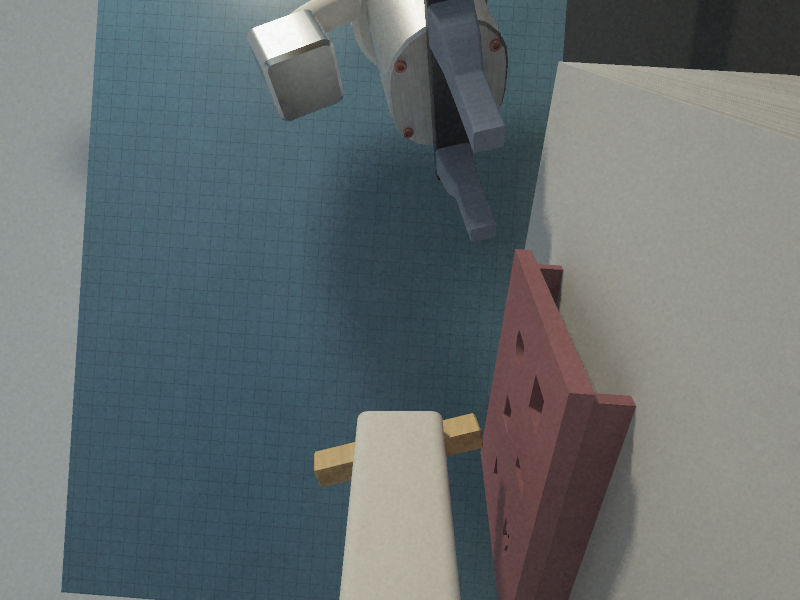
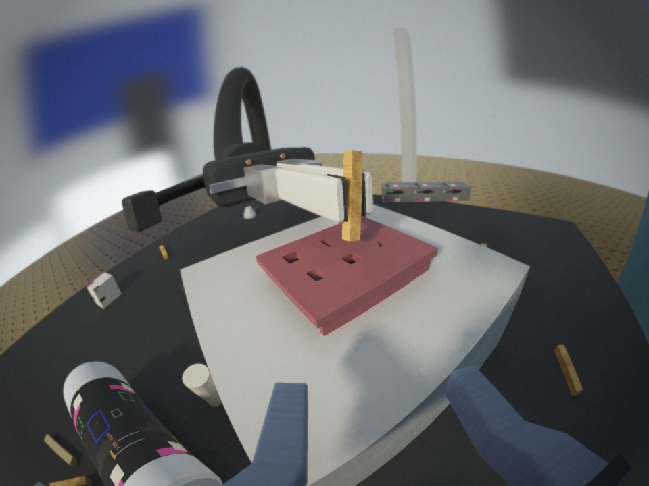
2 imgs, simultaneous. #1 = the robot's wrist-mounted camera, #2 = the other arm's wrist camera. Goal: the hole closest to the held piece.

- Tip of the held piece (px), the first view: (479, 429)
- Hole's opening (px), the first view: (507, 412)
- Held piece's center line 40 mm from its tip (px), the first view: (343, 463)
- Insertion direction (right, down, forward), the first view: [1.00, 0.07, -0.02]
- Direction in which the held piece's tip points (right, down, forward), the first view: [0.97, -0.24, 0.01]
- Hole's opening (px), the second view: (351, 258)
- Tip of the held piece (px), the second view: (351, 240)
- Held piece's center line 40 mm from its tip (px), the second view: (352, 165)
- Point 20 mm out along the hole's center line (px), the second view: (349, 224)
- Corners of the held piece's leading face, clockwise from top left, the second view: (343, 239), (352, 238), (358, 240), (350, 241)
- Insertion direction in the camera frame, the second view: [0.10, 0.88, 0.47]
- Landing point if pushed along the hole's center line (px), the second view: (351, 252)
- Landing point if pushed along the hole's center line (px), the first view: (507, 431)
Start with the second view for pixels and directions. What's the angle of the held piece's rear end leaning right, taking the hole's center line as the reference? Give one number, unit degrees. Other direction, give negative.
5
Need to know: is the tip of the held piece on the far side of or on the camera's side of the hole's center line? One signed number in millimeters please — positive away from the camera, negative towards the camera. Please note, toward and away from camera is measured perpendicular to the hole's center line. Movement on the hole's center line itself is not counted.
5.4
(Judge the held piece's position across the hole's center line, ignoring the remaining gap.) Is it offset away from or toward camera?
Away
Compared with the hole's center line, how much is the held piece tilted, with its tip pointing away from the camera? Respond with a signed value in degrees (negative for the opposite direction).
-17
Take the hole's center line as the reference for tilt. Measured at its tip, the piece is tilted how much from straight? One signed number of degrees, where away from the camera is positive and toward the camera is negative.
-17°
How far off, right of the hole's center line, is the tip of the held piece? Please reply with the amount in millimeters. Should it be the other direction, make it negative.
0.2
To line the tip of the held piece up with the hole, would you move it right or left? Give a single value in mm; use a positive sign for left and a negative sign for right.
0.2
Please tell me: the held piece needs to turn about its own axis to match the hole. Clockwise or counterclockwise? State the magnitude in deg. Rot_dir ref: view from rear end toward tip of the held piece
Counterclockwise, 2°
